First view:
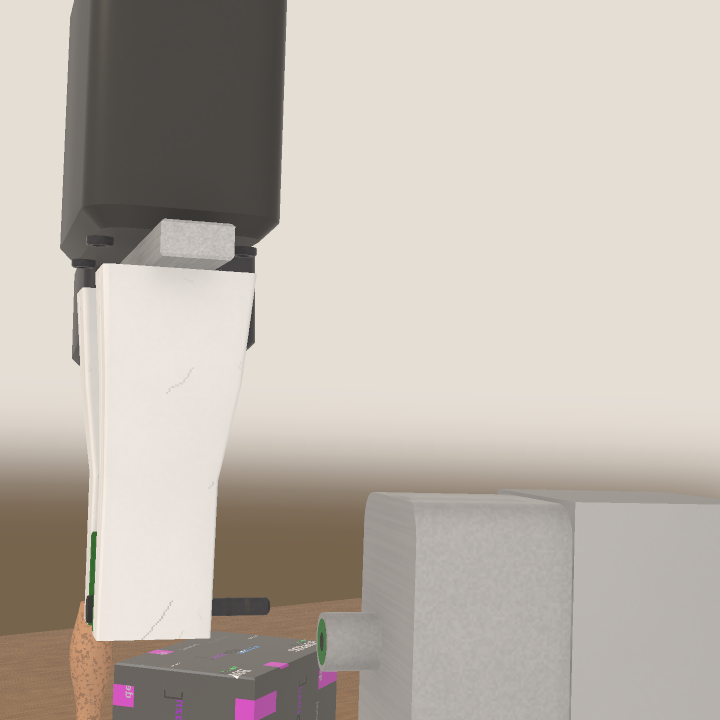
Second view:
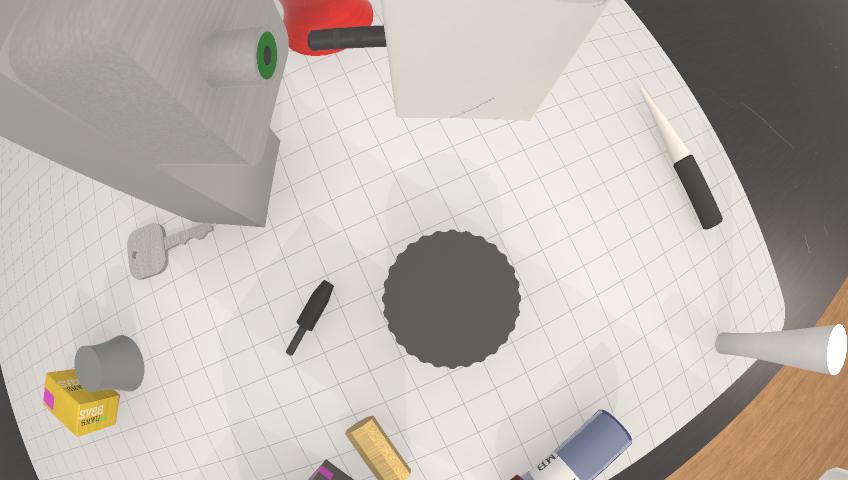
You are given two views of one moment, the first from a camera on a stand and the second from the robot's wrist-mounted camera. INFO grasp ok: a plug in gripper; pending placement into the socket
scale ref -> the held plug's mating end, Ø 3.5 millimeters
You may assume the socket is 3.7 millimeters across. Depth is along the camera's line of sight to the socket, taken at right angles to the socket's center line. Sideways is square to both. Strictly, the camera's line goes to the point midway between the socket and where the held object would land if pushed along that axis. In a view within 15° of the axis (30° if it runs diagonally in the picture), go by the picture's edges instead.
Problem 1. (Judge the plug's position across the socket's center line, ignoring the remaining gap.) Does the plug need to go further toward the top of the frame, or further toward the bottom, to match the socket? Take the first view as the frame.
Further toward the bottom

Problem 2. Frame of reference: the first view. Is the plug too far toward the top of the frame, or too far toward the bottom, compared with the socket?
Too far toward the top

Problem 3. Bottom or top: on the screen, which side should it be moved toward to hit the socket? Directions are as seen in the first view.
bottom

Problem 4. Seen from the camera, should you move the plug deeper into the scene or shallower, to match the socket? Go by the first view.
Shallower

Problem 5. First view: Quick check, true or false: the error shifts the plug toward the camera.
False

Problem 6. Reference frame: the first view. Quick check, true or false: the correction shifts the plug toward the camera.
True

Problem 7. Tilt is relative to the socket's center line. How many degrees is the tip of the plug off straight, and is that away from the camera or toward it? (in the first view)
5°, away from the camera

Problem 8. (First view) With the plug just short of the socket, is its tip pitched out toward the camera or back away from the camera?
Back away from the camera
